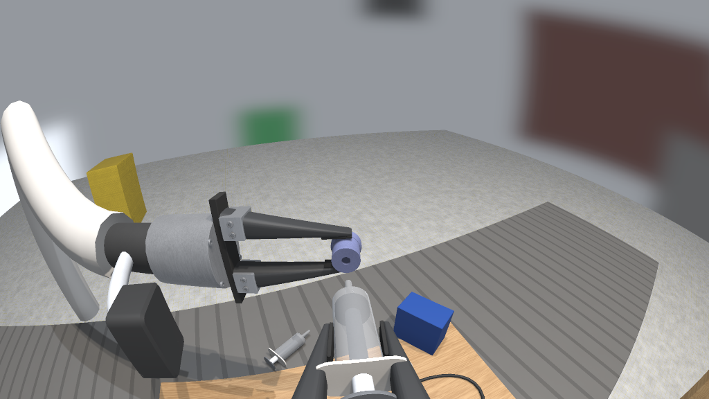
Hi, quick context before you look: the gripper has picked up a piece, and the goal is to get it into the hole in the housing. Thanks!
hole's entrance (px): (346, 260)
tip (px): (348, 282)
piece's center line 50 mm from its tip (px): (356, 342)
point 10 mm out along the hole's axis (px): (345, 269)
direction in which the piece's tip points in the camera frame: [-0.09, -0.26, 0.96]
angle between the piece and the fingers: 4.2°
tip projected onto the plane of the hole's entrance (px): (348, 264)
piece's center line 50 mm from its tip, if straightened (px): (348, 347)

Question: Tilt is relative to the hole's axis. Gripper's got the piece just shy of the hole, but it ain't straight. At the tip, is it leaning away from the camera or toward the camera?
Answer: Away

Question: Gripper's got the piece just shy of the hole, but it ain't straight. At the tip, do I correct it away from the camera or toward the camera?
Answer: Toward

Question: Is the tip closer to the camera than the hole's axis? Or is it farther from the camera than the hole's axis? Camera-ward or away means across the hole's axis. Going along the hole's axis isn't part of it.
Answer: farther

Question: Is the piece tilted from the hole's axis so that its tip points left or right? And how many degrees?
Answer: left, 4.0°

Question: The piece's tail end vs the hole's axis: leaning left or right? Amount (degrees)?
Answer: right, 4.0°
